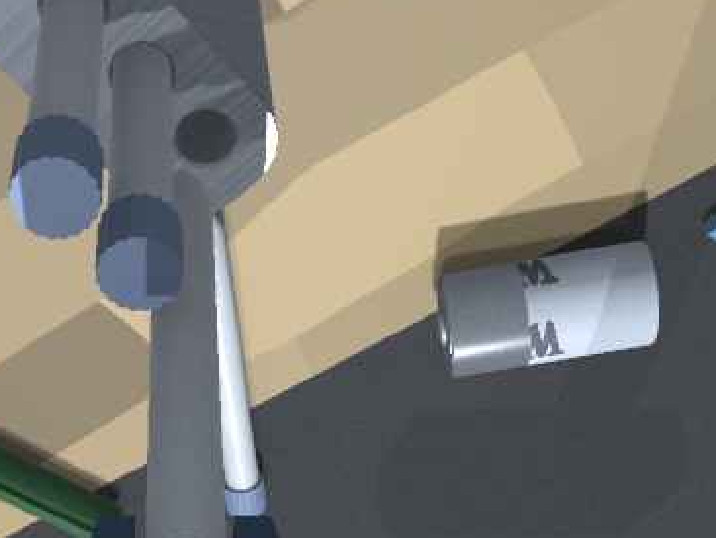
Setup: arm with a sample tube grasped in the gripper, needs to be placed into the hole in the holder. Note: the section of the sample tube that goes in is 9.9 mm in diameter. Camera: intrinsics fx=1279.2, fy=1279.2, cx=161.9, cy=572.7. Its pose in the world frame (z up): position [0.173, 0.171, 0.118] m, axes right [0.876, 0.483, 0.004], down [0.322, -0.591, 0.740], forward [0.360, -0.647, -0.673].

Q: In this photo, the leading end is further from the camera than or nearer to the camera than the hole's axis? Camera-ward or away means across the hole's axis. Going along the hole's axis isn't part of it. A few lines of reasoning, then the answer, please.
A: Leading end at (182, 175), hole at (205, 139)
Gap along the axis ≈ 12.7 mm
Pushed straight in, it lands at (181, 137)
Its miss has a component of 3.2 px nearer to the camera
Scale that way ≈ 5.23 px/mm
Offset = 3.2 / 5.23 = 0.6 mm
So: nearer
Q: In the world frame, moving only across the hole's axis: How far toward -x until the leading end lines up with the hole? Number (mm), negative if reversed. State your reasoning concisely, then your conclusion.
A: Move to the right ≈ 4.2 mm, along [0.85, 0.53, 0.00]
Move further from the camera ≈ 0.6 mm, along [0.53, -0.85, 0.00]
x: 4.2 × 0.85 + 0.6 × 0.53 = 3.9 mm
So: -3.9
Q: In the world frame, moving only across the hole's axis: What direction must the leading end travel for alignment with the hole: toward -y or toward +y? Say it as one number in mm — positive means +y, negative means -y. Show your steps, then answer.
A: Move to the right ≈ 4.2 mm, along [0.85, 0.53, 0.00]
Move further from the camera ≈ 0.6 mm, along [0.53, -0.85, 0.00]
y: 4.2 × 0.53 + 0.6 × -0.85 = 1.7 mm
So: +1.7
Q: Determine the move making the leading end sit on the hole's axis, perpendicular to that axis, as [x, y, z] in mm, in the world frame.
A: [3.9, 1.7, 0.0]
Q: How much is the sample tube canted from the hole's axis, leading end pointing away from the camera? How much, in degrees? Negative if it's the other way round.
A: +2
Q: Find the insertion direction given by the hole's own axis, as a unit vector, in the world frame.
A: [0.00, 0.00, -1.00]
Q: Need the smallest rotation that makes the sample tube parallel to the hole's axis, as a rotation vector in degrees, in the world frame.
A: [1, 1, 0]
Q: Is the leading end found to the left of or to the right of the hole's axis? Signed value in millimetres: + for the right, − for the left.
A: -4.2
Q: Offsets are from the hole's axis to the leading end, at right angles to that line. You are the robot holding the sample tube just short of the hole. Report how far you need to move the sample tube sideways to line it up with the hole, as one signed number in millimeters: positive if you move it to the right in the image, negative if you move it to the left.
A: +4.2 mm
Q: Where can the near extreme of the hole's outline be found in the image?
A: (204, 111)
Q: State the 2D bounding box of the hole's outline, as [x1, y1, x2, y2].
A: [175, 111, 234, 166]
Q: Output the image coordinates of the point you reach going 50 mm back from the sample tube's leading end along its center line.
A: (183, 352)
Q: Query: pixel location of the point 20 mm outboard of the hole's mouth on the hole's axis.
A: (208, 201)
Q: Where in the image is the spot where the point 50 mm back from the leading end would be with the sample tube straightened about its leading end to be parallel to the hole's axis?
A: (187, 360)
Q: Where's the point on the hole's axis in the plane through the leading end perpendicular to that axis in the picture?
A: (207, 177)
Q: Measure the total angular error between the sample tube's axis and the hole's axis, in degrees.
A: 2°
